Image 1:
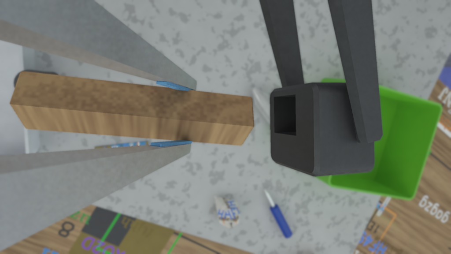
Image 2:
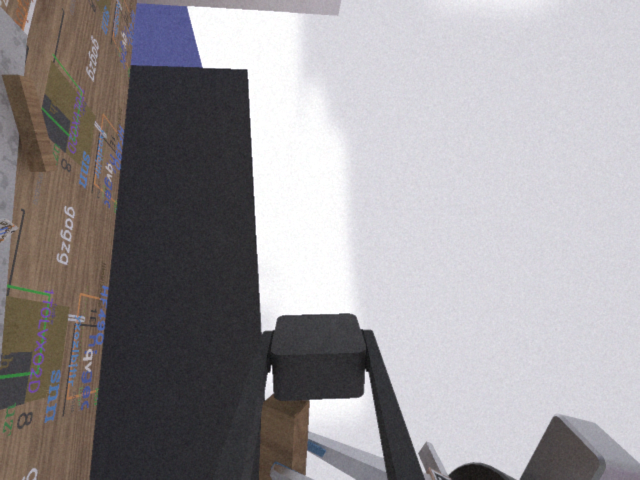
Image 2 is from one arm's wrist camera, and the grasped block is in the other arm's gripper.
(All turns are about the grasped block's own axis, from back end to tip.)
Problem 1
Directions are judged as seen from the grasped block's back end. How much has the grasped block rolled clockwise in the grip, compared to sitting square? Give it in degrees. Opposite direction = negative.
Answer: -30

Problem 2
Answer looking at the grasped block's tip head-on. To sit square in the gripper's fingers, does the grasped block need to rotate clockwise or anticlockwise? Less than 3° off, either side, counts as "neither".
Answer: Anticlockwise

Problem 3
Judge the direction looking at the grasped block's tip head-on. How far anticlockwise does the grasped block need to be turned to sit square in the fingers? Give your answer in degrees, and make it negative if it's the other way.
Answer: 30

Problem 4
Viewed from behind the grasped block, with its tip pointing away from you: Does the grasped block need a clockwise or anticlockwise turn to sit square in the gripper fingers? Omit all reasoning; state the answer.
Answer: Clockwise
